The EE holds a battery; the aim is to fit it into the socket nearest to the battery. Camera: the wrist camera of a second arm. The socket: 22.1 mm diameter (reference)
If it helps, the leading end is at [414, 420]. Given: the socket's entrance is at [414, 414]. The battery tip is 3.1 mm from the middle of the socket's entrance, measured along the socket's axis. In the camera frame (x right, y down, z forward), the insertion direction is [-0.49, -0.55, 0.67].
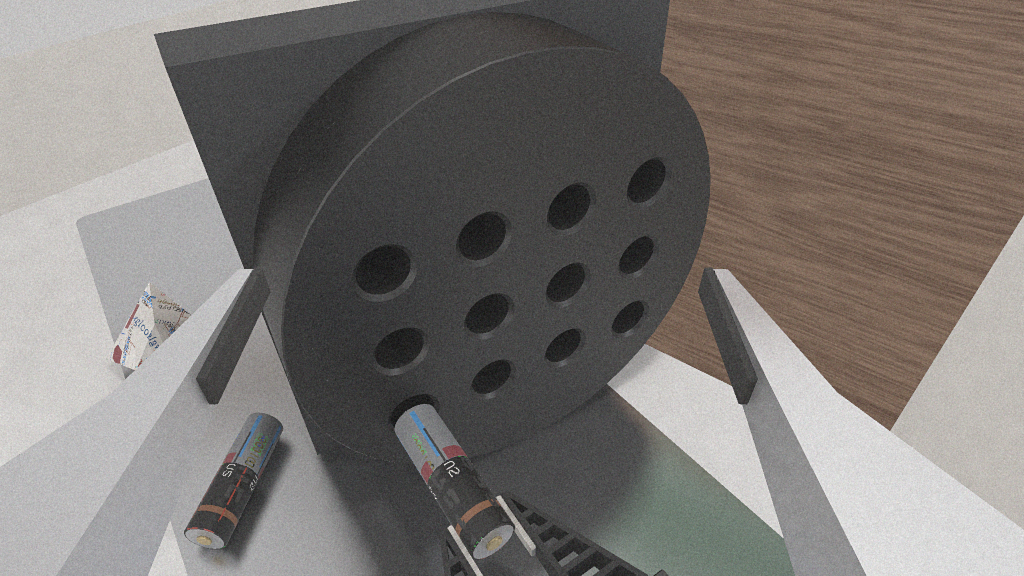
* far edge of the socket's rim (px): [420, 427]
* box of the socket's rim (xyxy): [392, 397, 435, 432]
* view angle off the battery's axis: 55°
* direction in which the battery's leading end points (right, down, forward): [-0.55, -0.55, 0.62]
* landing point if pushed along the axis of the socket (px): [412, 415]

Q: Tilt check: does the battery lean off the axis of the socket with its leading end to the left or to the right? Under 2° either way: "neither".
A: left

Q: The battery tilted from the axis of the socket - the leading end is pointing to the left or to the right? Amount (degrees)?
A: left, 3°

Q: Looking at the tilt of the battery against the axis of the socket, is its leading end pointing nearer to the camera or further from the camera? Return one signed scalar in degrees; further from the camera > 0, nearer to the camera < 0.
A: -3

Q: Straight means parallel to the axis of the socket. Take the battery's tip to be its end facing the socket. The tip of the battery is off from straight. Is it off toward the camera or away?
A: toward

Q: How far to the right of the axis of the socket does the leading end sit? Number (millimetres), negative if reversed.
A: -1.0

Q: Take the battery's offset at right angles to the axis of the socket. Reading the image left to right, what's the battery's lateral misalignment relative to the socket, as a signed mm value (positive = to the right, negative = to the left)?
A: -1.0 mm
